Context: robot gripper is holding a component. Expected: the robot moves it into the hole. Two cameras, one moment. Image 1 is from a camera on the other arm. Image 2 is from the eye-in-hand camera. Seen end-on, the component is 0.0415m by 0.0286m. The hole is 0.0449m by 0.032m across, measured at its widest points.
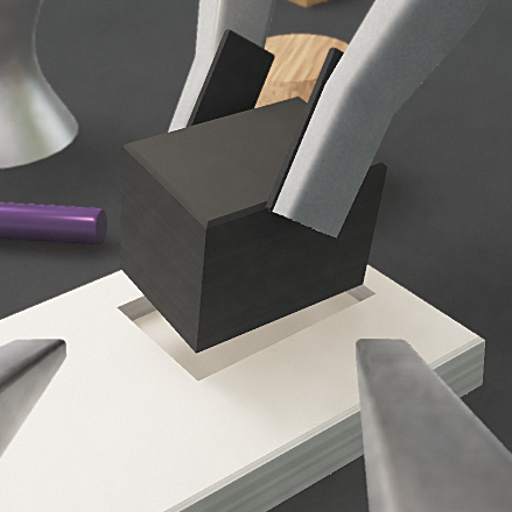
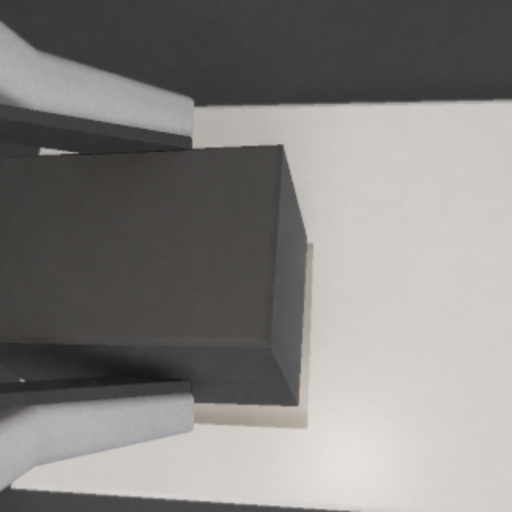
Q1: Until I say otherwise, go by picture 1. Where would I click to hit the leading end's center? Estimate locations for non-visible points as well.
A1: (243, 279)
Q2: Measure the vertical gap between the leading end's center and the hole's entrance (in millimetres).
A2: 6 mm
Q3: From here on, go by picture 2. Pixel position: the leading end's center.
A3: (179, 320)
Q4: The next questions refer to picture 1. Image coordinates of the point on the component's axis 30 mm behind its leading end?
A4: (256, 159)
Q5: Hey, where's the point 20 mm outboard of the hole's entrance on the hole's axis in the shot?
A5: (239, 219)
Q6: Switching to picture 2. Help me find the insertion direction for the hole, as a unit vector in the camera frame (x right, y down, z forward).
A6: [0.18, 0.17, 0.97]
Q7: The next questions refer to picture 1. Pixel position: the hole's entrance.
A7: (246, 300)
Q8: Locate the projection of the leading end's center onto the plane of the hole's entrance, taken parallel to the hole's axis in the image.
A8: (245, 304)
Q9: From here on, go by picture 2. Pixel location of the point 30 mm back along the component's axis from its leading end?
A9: (125, 246)
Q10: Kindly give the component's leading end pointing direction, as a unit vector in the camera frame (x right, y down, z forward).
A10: [0.24, 0.35, 0.91]
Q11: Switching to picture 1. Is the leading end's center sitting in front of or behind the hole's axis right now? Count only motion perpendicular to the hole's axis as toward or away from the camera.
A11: in front
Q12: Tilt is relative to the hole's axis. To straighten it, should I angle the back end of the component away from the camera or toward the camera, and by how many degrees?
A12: Away from the camera, 7 degrees
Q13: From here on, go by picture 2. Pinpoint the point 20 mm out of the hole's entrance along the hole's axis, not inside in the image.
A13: (155, 311)
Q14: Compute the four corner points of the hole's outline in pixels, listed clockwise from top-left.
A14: (65, 240), (313, 242), (307, 429), (51, 416)
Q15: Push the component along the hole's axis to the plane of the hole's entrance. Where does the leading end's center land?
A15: (186, 325)
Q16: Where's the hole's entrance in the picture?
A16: (180, 330)
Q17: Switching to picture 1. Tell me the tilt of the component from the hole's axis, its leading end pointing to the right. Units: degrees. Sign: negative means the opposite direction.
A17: -9
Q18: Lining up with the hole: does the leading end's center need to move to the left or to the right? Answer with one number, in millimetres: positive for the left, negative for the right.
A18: 0
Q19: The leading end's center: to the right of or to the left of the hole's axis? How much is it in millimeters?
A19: 0 mm
